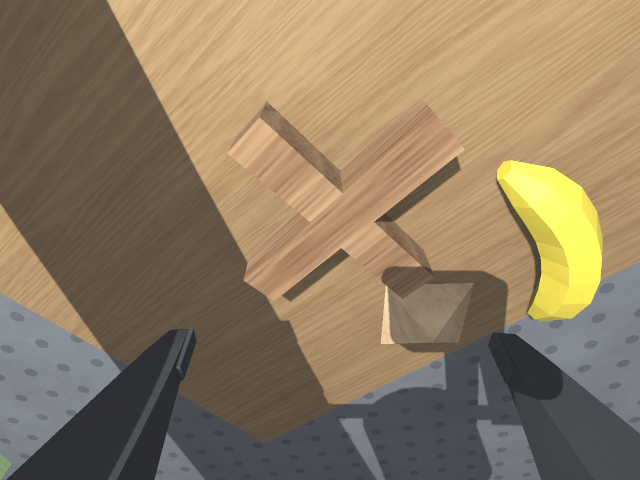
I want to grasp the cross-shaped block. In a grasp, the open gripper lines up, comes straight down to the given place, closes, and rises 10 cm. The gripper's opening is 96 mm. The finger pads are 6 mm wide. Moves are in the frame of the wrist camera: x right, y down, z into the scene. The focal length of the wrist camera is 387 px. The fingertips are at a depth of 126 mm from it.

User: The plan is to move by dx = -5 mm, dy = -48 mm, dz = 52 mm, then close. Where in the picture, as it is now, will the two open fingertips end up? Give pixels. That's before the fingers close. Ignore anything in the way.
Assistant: (220, 202) and (429, 206)

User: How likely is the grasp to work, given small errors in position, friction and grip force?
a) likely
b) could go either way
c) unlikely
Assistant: a
